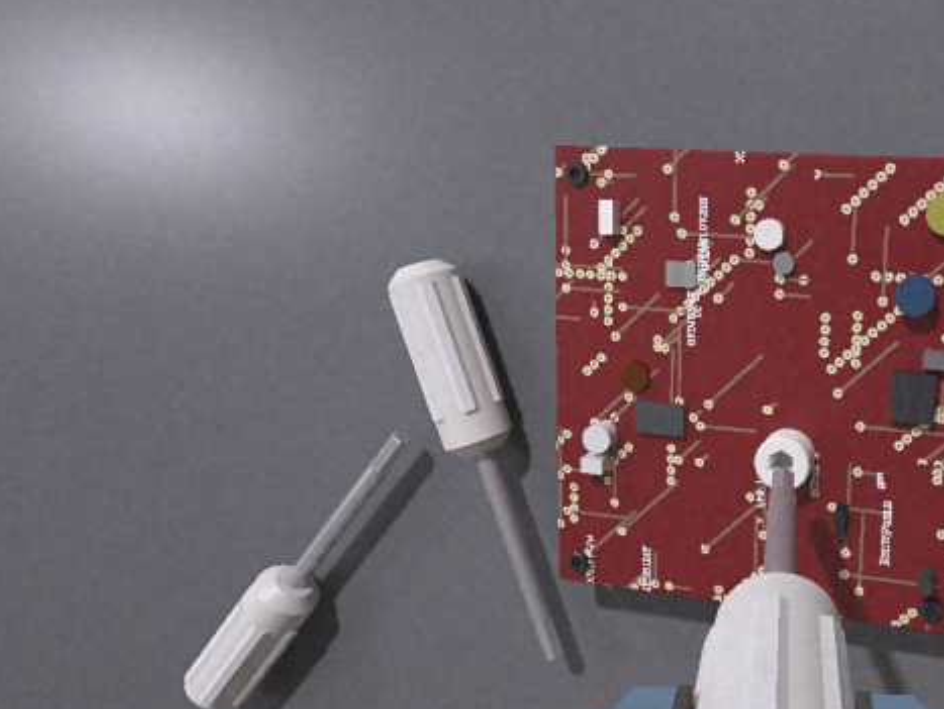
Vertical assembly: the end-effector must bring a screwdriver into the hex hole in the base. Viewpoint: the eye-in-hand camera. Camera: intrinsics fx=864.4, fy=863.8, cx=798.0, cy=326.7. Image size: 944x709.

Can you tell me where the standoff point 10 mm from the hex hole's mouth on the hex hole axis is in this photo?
(768, 481)
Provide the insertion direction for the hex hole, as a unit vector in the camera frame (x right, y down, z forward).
[0.21, -0.15, 0.96]
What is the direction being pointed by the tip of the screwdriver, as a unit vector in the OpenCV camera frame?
[-0.01, -0.17, 0.99]
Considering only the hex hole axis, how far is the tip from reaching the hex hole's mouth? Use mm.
10.7 mm
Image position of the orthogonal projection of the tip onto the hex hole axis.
(767, 483)
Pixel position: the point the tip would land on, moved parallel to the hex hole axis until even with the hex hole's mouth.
(795, 460)
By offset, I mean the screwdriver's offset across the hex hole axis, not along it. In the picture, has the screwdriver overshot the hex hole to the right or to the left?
It has overshot to the right.
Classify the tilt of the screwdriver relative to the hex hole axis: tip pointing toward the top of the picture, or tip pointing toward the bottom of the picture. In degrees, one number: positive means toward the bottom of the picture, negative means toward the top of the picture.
0
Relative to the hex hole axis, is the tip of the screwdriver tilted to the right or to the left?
Left
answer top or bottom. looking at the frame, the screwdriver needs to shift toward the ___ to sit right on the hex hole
bottom
